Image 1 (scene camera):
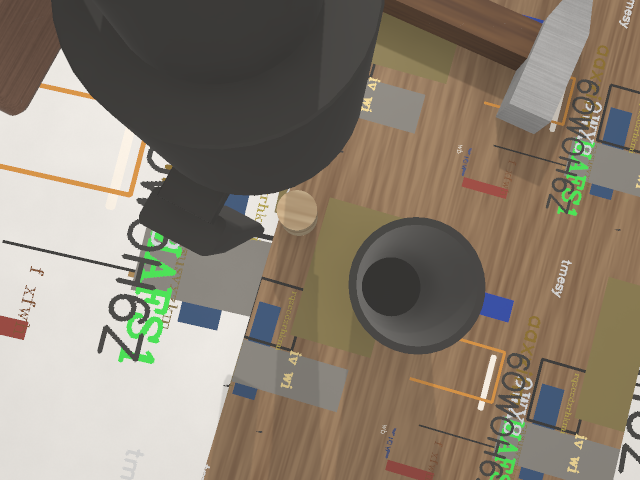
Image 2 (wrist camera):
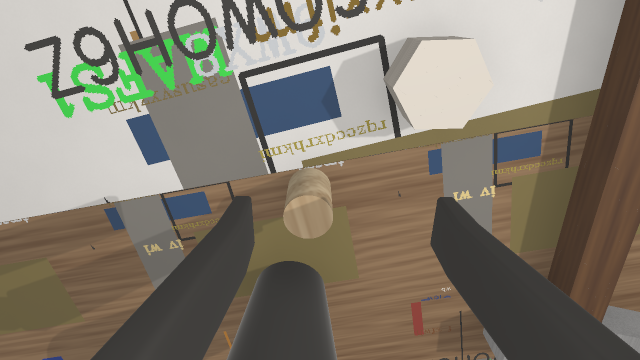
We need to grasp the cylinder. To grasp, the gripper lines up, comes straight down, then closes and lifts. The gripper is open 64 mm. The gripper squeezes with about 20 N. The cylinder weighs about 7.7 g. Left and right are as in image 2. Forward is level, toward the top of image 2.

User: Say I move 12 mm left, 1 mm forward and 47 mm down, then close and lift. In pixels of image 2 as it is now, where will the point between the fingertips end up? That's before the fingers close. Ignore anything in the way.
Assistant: (310, 168)

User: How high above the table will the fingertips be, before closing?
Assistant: 17 mm

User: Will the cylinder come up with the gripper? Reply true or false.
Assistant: false
